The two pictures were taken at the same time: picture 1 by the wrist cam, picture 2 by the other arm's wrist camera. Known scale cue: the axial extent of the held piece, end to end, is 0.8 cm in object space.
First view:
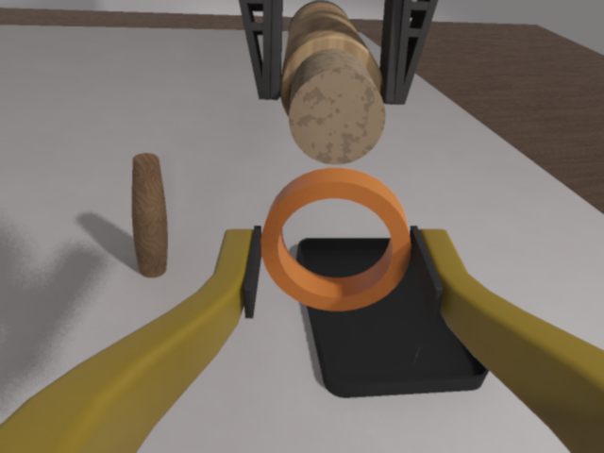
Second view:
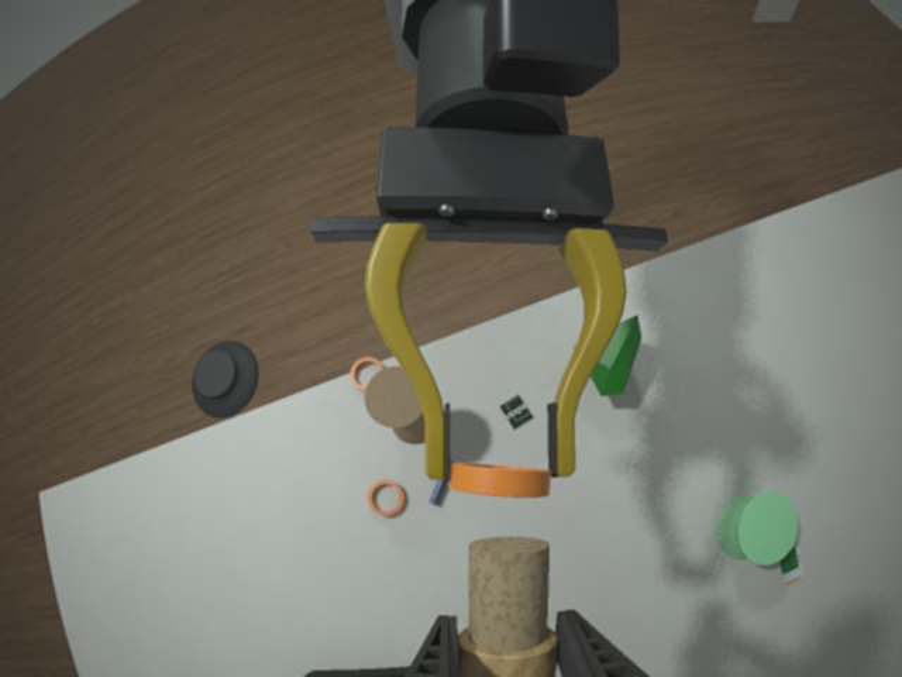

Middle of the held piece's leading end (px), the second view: [499, 491]
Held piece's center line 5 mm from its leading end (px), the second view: [500, 475]
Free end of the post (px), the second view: [509, 544]
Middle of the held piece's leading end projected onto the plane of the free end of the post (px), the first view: [333, 208]
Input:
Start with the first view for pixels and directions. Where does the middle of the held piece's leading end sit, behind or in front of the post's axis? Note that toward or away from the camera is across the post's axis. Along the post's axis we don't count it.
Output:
Behind
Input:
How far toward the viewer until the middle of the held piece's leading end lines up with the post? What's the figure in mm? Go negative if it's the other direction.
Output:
21.6
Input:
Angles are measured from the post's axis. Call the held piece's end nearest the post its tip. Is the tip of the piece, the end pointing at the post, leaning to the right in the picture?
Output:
Yes
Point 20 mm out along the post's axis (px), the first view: [343, 150]
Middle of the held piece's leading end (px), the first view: [336, 232]
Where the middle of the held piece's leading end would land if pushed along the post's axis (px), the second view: [498, 529]
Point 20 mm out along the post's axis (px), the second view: [509, 470]
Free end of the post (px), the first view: [337, 119]
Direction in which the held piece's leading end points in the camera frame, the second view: [-0.09, 0.97, -0.21]
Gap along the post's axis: 12.0 mm
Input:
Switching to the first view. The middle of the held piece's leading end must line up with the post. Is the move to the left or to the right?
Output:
Right
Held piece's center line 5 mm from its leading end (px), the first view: [335, 244]
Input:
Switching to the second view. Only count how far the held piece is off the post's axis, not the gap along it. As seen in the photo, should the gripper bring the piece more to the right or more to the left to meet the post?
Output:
It should bring it more to the right.
